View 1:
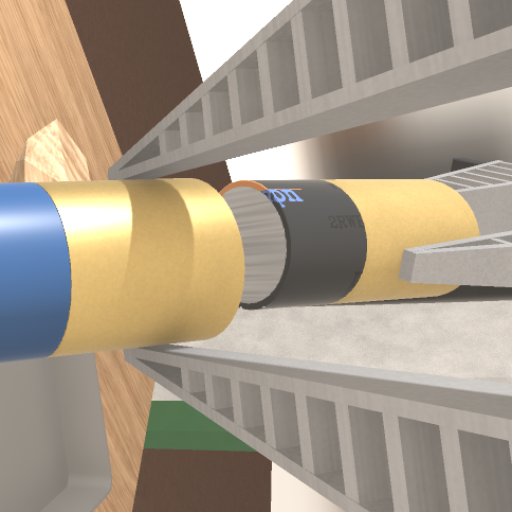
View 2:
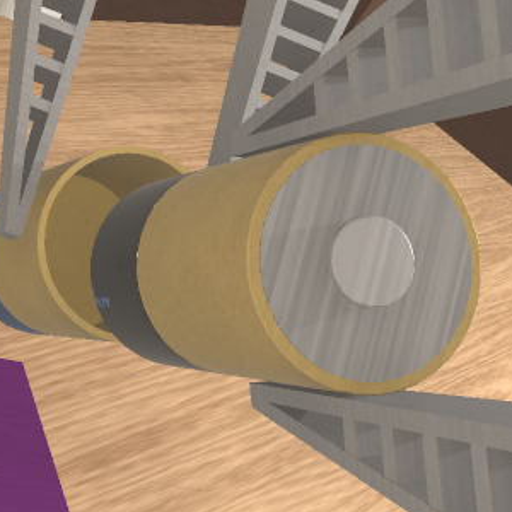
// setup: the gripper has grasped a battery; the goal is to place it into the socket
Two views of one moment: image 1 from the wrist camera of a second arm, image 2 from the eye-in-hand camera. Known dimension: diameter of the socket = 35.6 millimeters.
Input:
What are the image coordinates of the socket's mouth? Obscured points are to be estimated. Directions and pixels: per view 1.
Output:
[190, 258]
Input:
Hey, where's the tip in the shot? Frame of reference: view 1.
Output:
[242, 244]
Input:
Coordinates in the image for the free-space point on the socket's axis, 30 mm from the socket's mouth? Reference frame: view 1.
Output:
[292, 251]
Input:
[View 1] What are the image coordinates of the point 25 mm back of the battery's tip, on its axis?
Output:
[320, 241]
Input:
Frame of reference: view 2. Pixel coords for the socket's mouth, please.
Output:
[131, 243]
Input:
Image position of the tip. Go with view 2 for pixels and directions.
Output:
[177, 271]
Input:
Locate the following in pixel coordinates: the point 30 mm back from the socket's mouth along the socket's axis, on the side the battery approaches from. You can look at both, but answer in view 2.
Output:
[197, 235]
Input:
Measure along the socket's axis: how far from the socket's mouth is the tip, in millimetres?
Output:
19.7 mm
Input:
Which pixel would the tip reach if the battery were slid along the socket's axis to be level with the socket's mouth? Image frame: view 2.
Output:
[136, 273]
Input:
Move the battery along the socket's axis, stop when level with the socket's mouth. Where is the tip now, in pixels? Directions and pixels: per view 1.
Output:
[176, 248]
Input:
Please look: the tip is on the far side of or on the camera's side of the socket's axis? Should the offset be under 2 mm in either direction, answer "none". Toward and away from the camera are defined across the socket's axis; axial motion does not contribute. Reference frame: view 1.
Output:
far side
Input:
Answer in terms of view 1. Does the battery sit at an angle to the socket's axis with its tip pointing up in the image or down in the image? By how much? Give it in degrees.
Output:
1° up
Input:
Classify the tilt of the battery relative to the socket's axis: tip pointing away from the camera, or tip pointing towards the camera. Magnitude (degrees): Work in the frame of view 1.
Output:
0°
